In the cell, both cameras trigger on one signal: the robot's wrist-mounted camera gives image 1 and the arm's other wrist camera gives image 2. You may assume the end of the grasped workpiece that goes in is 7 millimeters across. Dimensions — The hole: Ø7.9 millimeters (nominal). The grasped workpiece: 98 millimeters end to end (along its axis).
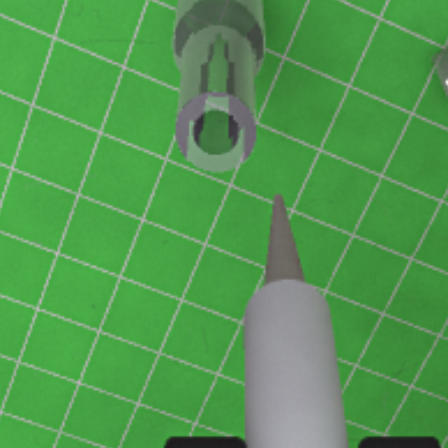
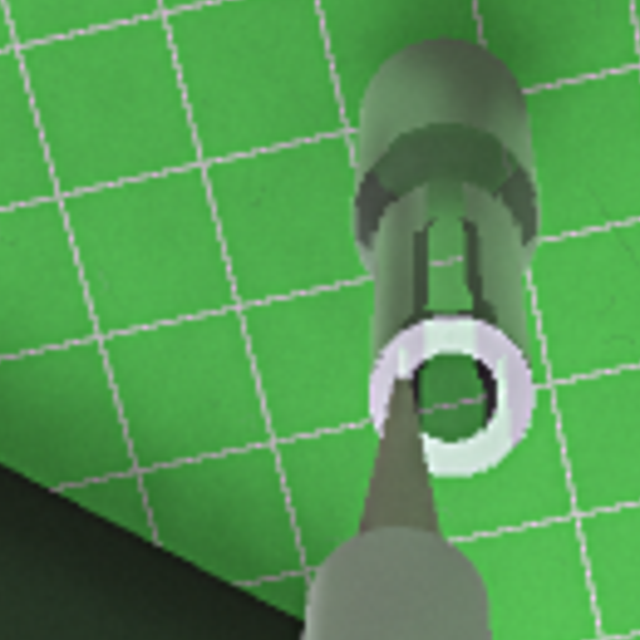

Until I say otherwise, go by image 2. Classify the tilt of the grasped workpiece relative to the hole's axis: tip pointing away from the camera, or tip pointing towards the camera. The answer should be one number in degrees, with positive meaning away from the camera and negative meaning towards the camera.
0
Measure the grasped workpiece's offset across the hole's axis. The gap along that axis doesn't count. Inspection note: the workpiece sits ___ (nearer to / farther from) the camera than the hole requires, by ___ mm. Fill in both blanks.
Nearer to, 9 mm
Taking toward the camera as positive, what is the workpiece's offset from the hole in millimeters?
9 mm
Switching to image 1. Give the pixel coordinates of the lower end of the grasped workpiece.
(278, 198)
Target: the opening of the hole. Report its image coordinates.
(216, 132)
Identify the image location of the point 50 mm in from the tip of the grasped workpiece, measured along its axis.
(289, 347)
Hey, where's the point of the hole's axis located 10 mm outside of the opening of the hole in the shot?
(215, 152)
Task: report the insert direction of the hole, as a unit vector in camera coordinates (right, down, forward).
[-0.04, -0.57, 0.82]
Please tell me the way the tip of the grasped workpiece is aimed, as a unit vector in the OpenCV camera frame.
[-0.04, -0.57, 0.82]
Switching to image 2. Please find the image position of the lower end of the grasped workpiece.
(402, 385)
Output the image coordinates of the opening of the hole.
(451, 397)
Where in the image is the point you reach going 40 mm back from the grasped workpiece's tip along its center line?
(398, 597)
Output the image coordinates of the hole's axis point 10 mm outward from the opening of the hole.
(452, 438)
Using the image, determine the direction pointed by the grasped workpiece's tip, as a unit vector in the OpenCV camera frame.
[0.01, -0.52, 0.86]
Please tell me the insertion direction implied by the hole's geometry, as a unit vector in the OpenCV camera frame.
[0.01, -0.52, 0.86]
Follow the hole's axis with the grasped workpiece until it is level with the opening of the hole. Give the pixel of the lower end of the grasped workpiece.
(403, 287)
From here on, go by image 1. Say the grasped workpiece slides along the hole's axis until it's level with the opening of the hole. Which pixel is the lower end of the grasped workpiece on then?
(274, 145)
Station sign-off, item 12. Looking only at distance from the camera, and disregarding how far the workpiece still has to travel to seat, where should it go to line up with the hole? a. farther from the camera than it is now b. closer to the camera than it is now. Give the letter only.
b
